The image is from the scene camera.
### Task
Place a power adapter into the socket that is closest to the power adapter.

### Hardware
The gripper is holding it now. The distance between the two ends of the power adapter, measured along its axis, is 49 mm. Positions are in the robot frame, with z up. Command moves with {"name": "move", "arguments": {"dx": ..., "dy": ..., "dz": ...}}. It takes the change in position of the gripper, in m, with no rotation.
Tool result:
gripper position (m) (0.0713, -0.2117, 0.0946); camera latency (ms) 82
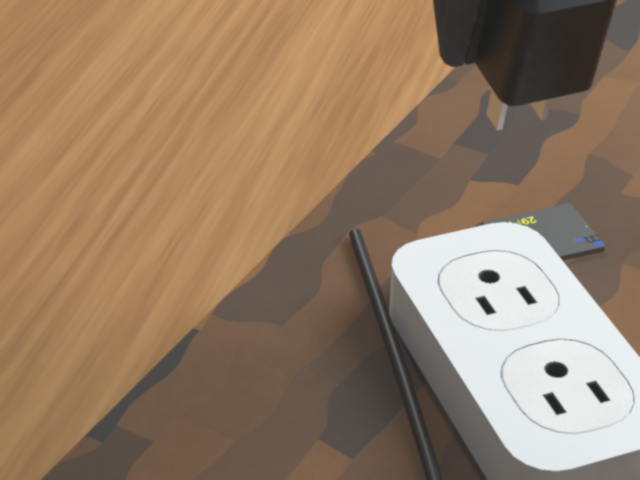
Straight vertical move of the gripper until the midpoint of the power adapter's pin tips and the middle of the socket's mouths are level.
{"name": "move", "arguments": {"dx": 0.0000, "dy": 0.0000, "dz": -0.0579}}
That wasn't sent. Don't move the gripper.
{"name": "move", "arguments": {"dx": 0.0000, "dy": 0.0000, "dz": 0.0000}}
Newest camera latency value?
82 ms
